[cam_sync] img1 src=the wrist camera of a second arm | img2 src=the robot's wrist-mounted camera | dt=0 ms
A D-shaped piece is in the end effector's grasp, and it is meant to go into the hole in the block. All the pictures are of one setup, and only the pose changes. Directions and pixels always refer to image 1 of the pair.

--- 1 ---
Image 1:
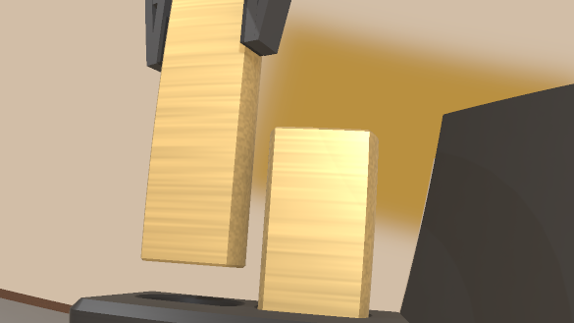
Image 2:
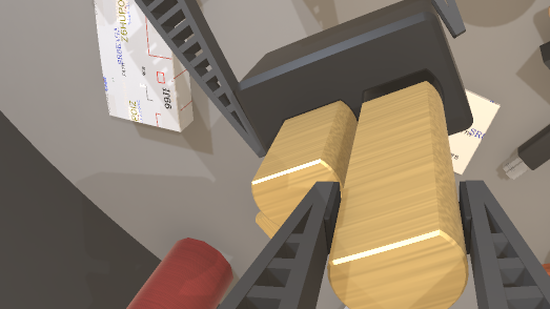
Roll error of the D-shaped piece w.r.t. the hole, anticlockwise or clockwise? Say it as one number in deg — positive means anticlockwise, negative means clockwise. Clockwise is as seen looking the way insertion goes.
0
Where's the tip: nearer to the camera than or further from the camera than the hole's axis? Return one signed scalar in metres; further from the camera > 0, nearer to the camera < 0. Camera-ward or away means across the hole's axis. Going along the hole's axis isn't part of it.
0.0000
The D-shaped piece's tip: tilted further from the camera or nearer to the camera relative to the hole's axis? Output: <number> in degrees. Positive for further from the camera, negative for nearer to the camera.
0
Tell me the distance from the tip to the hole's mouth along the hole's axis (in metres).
0.0087 m

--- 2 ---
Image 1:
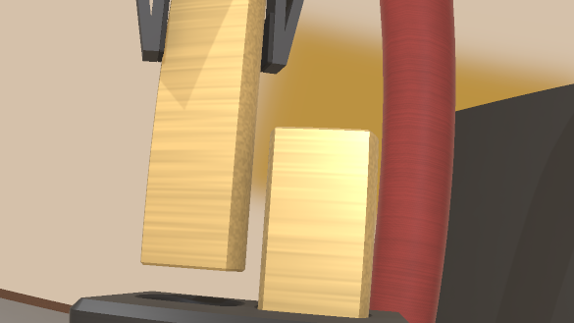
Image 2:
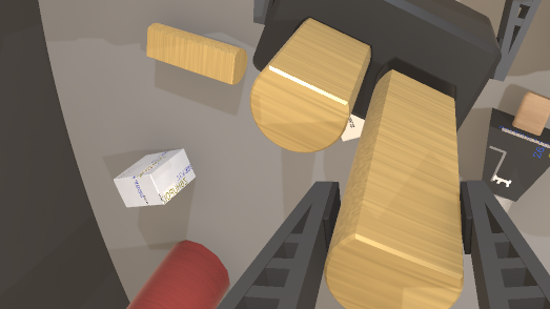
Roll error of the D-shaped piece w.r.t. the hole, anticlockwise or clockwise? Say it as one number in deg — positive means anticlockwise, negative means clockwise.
0
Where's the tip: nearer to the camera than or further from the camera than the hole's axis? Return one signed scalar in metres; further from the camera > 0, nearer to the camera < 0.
0.0001
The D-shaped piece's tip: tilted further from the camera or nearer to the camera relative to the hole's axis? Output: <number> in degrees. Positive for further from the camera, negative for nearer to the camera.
0
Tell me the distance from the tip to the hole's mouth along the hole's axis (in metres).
0.0078 m

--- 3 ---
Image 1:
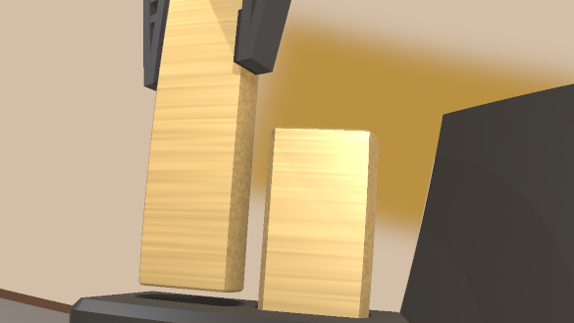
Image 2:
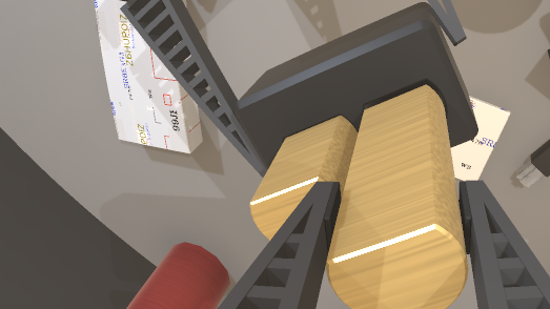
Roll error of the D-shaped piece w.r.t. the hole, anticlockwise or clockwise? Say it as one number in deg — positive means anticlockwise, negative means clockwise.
0
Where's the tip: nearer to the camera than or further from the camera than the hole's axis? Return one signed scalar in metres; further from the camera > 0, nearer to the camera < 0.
0.0000
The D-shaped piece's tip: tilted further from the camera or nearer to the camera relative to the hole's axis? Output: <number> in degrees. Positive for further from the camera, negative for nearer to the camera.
0
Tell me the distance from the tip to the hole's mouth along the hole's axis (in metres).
0.0030 m

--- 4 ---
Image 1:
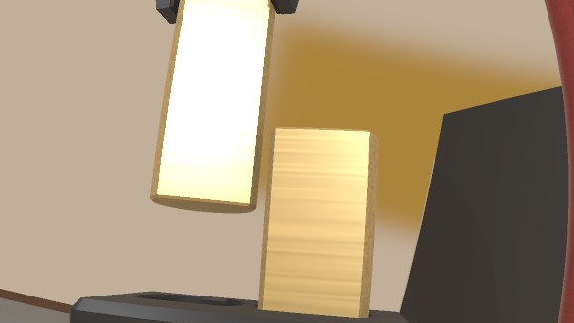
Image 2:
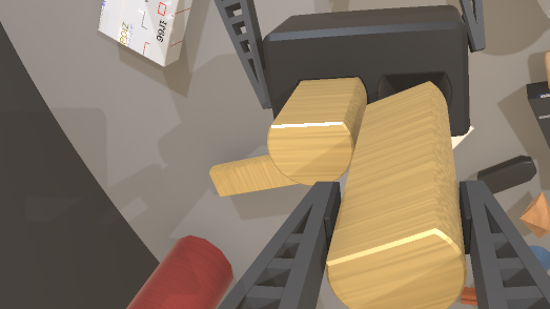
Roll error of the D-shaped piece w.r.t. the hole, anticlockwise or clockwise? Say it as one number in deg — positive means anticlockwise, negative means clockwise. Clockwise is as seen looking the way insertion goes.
19
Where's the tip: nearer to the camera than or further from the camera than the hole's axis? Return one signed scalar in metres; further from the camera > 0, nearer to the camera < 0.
-0.0027
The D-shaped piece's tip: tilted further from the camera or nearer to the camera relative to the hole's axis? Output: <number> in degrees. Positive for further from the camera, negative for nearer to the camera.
-1
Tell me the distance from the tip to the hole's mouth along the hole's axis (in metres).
0.0229 m

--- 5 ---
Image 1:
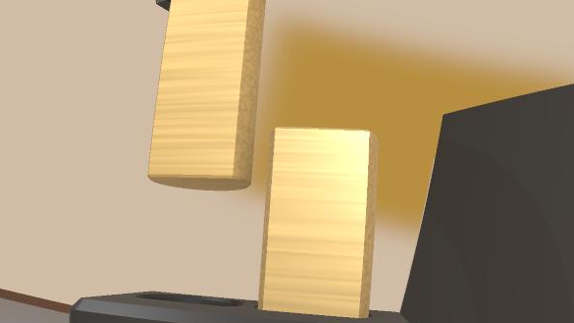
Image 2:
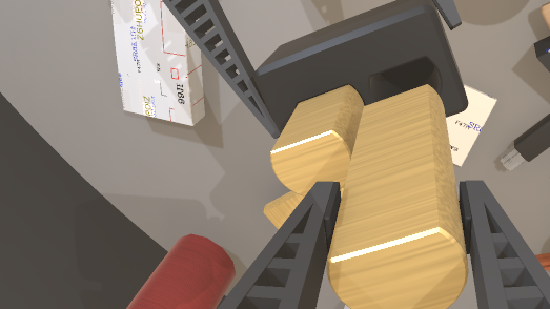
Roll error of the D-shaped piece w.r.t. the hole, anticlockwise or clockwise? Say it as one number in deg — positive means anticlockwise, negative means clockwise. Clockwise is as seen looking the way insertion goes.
0
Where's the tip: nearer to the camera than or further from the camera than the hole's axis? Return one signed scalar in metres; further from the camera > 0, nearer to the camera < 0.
0.0000
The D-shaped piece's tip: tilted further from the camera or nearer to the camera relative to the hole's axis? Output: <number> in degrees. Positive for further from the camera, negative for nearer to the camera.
0
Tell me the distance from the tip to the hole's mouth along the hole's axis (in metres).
0.0288 m
